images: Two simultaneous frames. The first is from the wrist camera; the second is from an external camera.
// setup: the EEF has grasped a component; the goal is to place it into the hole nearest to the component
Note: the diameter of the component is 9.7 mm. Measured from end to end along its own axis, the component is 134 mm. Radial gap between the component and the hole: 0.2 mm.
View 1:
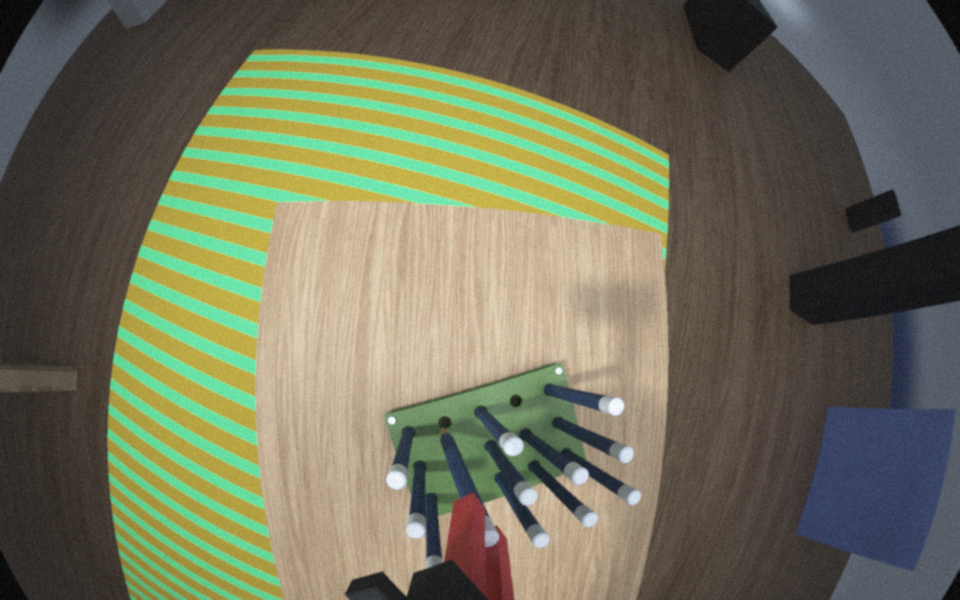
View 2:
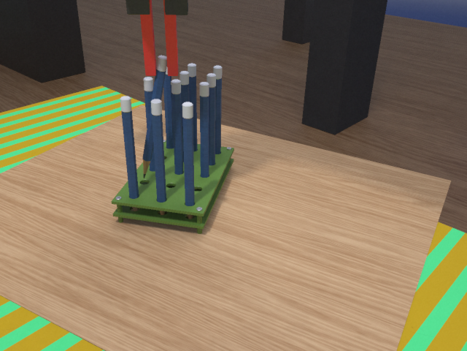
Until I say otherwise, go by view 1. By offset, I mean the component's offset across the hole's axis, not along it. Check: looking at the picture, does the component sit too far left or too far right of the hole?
Too far left
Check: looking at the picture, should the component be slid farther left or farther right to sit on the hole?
Farther right
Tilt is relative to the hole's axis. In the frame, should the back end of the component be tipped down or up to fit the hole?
up
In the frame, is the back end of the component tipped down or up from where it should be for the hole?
down
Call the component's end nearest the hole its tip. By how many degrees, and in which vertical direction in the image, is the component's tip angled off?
10° up
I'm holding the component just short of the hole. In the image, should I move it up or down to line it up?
up
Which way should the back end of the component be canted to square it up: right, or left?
It should be canted left.
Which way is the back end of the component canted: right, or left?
It's canted right.
